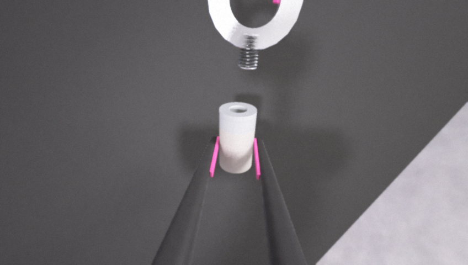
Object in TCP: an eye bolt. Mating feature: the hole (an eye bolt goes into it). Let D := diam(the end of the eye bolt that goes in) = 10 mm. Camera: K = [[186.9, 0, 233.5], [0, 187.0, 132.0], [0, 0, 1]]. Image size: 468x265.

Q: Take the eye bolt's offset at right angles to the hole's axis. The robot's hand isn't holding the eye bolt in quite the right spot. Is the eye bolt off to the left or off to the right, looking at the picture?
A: It's off to the right.

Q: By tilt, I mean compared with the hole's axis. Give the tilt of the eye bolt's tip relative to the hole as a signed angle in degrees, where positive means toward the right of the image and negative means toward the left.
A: -2.2°

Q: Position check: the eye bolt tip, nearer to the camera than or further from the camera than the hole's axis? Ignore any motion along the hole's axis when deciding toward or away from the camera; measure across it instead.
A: nearer

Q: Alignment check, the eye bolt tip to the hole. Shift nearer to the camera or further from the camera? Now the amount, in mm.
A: 9.8 mm further

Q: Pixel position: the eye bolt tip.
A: [247, 67]

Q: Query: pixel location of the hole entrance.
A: [238, 109]

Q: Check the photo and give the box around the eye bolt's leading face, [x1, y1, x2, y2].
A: [238, 65, 256, 69]

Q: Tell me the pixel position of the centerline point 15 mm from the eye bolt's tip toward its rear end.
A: [250, 35]

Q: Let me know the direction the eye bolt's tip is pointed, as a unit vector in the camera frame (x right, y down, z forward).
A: [-0.07, 0.87, 0.49]

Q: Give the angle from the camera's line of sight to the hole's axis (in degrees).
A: 67.3

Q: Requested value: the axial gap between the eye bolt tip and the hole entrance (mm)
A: 27.6

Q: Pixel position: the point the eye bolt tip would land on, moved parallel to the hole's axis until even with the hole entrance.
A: [244, 115]

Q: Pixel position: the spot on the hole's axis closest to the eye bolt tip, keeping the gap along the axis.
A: [240, 63]
